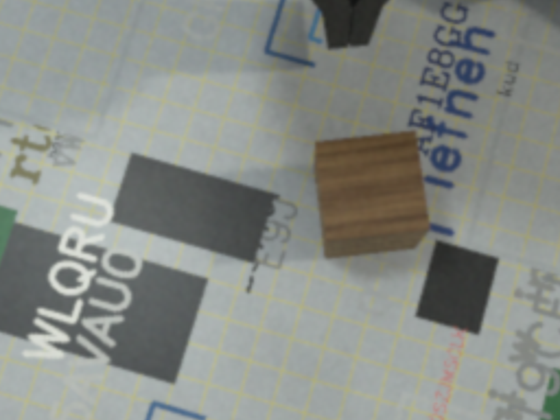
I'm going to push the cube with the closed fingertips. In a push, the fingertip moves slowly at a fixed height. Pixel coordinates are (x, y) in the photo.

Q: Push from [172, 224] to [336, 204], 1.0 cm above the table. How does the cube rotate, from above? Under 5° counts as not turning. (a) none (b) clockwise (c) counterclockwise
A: a
